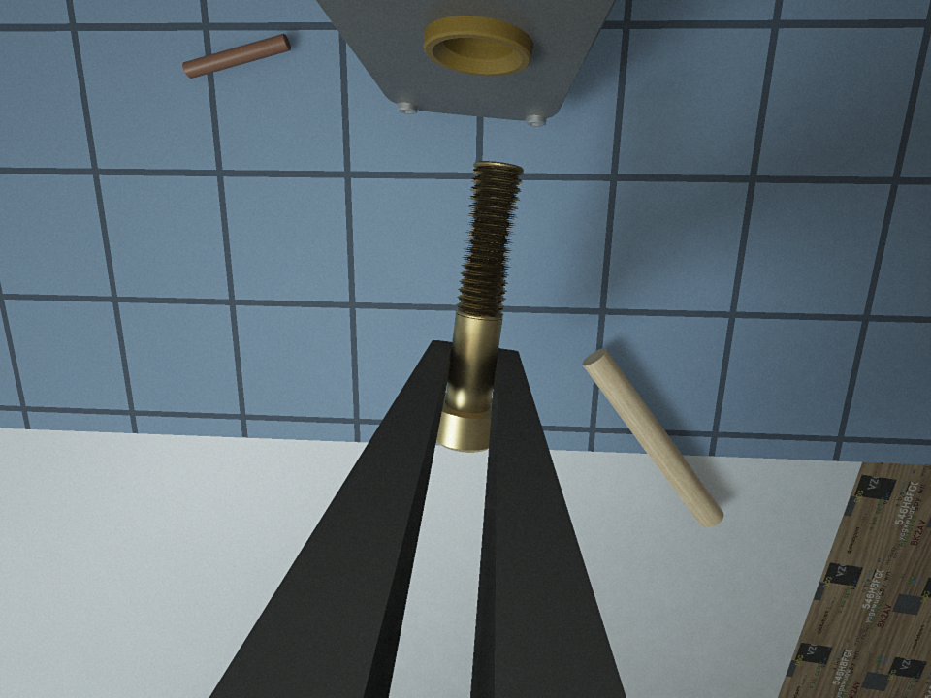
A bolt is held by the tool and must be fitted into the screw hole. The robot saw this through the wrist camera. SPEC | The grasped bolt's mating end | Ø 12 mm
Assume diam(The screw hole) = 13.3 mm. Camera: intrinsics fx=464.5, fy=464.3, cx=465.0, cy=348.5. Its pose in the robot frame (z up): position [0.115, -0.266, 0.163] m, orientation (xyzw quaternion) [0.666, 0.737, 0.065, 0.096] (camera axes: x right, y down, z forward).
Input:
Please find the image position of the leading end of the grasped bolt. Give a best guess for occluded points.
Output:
(498, 165)

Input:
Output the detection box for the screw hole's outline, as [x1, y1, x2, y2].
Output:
[442, 42, 511, 70]

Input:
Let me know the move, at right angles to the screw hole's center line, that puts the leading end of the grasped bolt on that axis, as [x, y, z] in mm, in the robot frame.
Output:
[-0.1, -6.4, 12.4]

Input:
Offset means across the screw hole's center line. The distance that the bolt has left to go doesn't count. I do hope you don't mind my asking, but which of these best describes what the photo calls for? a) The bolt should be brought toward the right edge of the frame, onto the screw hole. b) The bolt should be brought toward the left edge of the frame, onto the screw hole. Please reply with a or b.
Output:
b

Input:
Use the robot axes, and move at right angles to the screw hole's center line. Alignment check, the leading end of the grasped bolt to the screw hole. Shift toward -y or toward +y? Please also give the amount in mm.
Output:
6 mm -y

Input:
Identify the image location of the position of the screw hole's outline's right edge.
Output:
(511, 61)

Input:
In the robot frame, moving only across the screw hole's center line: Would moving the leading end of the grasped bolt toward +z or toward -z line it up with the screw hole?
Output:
+z

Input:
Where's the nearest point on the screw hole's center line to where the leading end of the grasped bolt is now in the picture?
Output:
(467, 152)

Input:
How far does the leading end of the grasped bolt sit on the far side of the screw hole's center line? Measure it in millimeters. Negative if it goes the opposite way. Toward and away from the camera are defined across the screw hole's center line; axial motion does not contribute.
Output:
+12

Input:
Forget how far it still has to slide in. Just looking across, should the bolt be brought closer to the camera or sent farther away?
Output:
closer

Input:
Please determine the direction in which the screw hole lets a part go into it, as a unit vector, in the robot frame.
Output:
[-1.00, 0.01, 0.00]

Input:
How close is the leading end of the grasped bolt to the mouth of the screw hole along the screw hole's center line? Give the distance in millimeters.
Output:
17 mm

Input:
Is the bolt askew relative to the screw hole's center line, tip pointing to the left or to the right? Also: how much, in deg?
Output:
1° right

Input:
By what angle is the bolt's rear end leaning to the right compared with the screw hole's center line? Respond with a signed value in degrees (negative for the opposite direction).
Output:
-1

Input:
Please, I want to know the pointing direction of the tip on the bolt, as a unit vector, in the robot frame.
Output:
[-1.00, 0.03, 0.01]

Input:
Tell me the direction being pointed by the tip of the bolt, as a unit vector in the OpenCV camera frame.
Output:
[0.12, -0.96, -0.24]

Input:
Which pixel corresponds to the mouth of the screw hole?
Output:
(477, 57)

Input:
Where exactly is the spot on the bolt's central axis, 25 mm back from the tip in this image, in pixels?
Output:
(484, 276)

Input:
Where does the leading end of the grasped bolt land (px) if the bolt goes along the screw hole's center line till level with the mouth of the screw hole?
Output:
(508, 82)
